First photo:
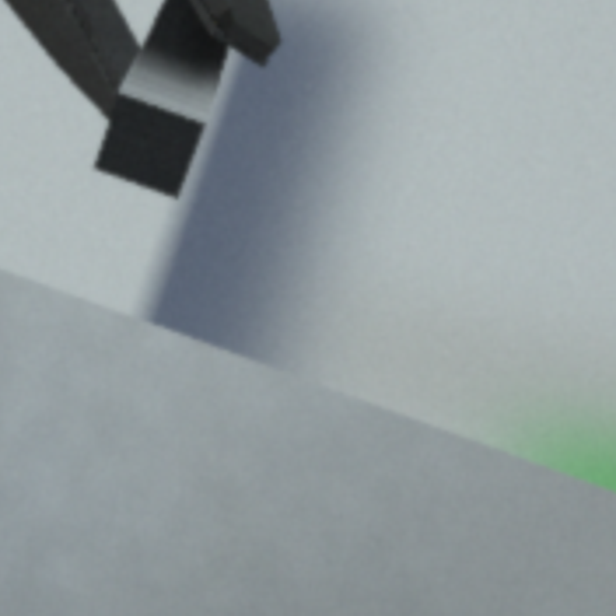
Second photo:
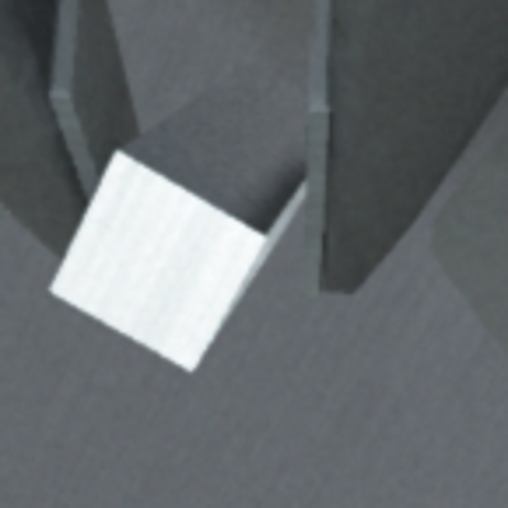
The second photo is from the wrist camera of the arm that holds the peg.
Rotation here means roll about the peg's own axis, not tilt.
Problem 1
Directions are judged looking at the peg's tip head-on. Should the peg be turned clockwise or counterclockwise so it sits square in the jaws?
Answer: Clockwise
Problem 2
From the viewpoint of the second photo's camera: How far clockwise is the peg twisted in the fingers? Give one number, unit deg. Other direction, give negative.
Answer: 27
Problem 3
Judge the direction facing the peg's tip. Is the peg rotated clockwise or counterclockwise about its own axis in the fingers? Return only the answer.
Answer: Counterclockwise
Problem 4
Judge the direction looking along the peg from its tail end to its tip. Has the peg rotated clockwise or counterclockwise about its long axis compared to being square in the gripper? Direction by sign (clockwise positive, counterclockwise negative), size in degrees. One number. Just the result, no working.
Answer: 27
